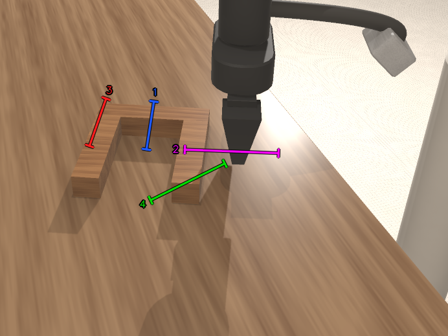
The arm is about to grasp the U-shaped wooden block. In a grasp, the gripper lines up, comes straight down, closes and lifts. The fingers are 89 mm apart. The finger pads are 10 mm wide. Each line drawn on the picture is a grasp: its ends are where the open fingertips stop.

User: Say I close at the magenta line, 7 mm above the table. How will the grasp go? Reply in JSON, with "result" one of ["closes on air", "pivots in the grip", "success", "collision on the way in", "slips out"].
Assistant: {"result": "collision on the way in"}
